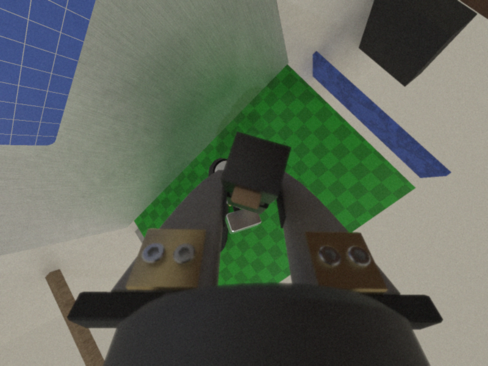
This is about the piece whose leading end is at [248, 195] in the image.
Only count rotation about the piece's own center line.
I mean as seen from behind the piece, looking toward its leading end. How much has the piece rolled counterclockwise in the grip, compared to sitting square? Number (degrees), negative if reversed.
-16

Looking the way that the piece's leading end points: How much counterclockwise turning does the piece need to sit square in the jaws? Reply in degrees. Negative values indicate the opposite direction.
16

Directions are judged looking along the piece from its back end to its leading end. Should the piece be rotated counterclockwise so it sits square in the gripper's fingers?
Yes
